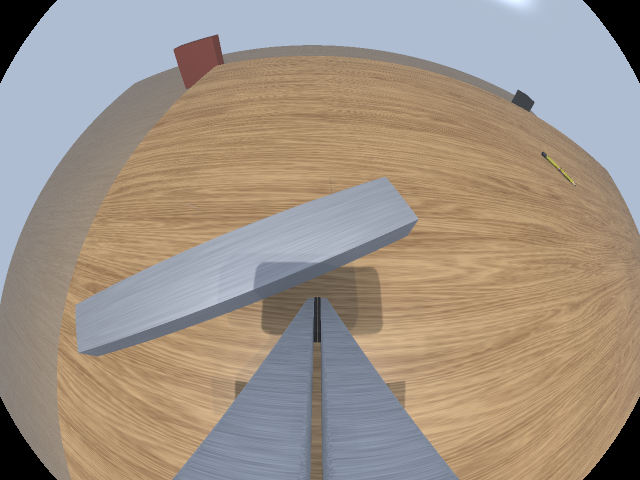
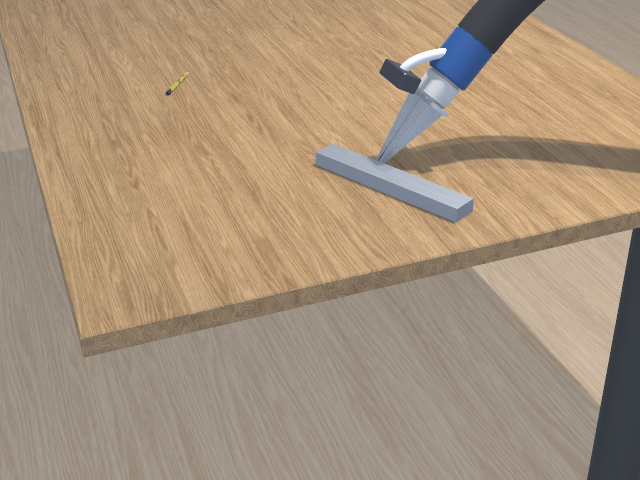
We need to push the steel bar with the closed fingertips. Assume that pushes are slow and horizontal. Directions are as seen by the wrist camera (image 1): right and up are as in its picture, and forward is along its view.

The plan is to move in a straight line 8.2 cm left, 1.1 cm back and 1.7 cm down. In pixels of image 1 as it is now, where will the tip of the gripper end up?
(178, 325)

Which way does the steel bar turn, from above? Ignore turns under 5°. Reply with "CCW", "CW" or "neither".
neither
